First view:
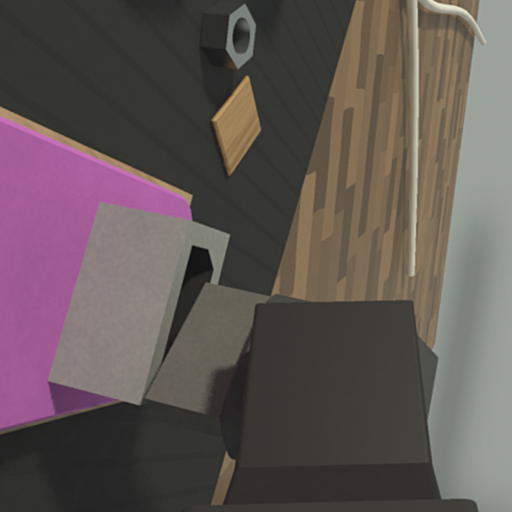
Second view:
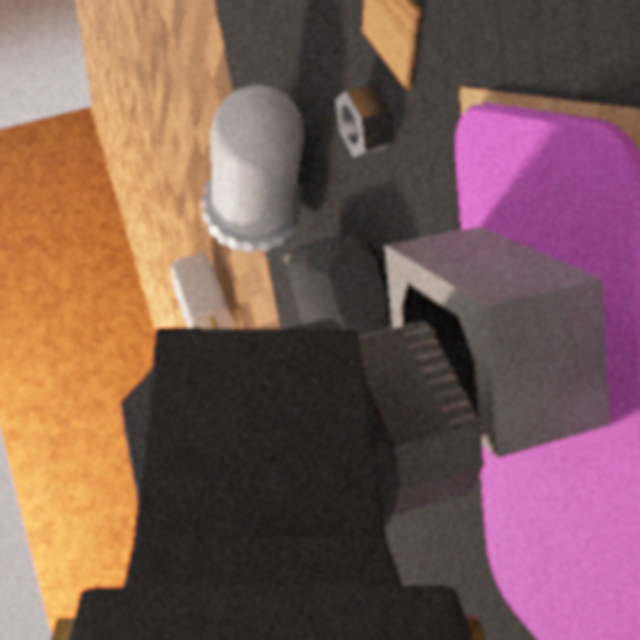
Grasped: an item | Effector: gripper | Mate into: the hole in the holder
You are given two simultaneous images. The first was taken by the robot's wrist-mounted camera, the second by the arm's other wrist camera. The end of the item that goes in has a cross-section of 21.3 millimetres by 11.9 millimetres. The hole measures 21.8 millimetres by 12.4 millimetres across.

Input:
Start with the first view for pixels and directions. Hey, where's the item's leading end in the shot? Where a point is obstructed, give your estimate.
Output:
(183, 355)
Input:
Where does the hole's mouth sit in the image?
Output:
(190, 310)
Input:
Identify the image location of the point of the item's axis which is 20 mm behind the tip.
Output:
(299, 383)
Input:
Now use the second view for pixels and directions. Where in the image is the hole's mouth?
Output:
(435, 340)
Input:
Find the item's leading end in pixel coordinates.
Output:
(444, 394)
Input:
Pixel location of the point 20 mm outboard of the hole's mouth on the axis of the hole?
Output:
(298, 373)
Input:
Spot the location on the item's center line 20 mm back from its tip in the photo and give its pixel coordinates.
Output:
(299, 433)
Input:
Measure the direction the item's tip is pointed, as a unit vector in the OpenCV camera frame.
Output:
[0.95, -0.16, 0.25]
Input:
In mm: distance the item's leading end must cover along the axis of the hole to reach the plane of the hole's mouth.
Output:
2.6 mm
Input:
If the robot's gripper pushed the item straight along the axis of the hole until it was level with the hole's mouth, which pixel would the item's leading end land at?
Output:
(462, 390)
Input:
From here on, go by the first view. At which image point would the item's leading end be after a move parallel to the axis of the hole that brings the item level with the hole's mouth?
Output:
(169, 351)
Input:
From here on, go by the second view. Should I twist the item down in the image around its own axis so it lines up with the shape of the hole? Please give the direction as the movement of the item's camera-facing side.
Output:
No
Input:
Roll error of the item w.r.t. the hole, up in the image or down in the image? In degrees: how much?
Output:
34° down
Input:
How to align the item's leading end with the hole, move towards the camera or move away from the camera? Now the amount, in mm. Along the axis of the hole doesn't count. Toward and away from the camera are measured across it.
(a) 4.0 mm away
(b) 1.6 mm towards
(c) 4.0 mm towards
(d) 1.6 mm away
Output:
a
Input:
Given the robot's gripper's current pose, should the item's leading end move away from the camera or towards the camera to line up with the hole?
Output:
Away
